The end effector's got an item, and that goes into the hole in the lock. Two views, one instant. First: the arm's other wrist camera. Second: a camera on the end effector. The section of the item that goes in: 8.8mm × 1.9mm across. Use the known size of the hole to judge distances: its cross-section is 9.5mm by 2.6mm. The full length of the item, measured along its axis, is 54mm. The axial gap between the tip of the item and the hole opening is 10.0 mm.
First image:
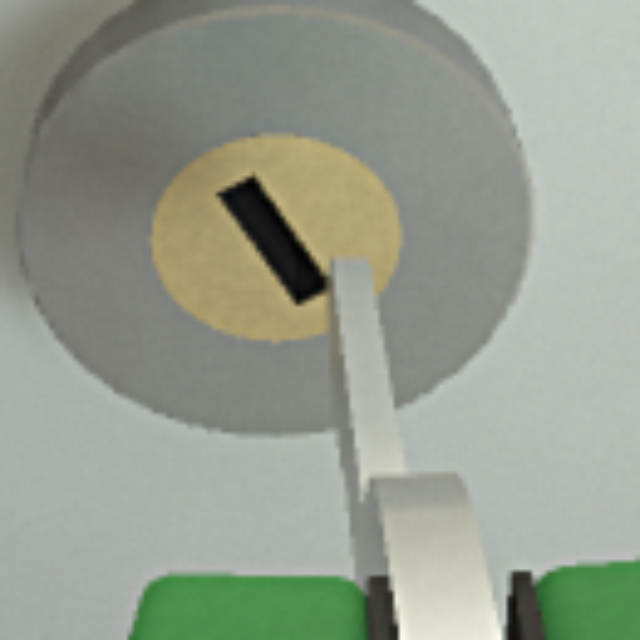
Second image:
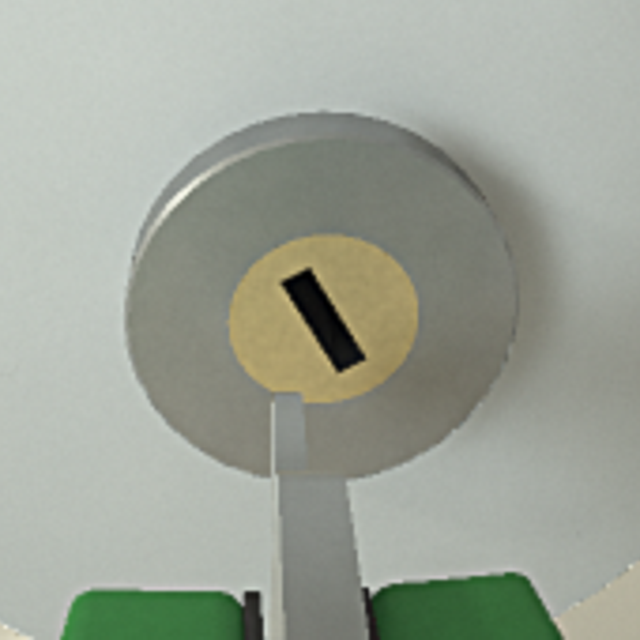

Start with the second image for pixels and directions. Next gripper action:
Twist the item 30° anticlockwise, as seen from its back end. Move the item 3.7 mm to the right and 1.9 mm nearer to the camera. Then guide it straight in.
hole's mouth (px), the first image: (276, 241)
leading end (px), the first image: (344, 296)
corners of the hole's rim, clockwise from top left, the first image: (215, 193), (254, 173), (335, 287), (297, 306)
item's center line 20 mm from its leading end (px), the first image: (378, 540)
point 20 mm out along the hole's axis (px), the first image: (285, 444)
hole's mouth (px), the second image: (324, 321)
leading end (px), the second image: (284, 407)
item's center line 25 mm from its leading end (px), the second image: (296, 613)
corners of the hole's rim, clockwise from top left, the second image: (279, 282), (309, 266), (367, 358), (338, 374)
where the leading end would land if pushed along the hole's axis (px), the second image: (279, 349)
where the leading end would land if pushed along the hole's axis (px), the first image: (334, 206)

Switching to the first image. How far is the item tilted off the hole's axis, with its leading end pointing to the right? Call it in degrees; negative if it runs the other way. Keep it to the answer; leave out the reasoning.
-1

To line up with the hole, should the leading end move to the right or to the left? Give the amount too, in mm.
left, 3.6 mm
